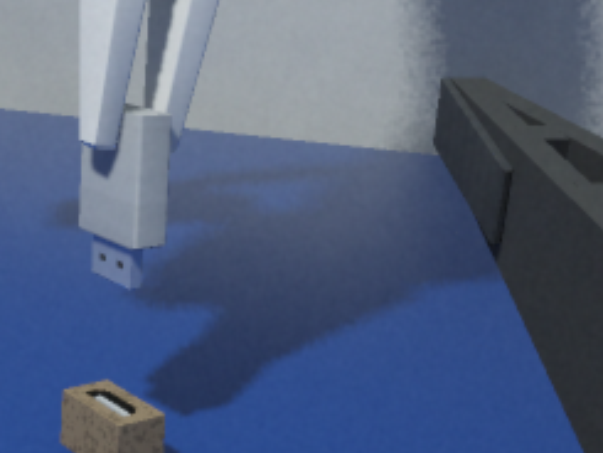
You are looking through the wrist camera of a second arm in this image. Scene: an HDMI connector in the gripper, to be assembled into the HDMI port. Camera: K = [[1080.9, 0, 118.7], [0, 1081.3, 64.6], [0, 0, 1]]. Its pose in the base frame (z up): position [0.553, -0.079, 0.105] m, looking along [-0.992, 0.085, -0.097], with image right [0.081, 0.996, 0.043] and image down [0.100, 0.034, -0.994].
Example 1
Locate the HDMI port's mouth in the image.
[112, 401]
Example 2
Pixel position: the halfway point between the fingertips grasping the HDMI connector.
[128, 150]
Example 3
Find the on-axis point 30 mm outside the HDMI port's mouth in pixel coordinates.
[118, 263]
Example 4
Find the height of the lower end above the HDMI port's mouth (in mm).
27
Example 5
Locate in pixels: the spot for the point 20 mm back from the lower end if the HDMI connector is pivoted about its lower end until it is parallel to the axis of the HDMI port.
[123, 185]
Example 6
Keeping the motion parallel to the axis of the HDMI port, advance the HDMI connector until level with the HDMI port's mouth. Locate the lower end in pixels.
[113, 401]
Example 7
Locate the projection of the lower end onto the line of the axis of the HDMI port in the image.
[118, 279]
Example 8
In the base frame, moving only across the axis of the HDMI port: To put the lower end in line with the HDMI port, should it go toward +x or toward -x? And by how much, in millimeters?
0 mm
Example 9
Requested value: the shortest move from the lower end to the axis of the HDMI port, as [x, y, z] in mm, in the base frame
[0.0, -0.2, 0.0]
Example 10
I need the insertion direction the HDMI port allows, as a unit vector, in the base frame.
[0.00, 0.00, -1.00]
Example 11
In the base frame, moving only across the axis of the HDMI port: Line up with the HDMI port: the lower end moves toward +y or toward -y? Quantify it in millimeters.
0 mm
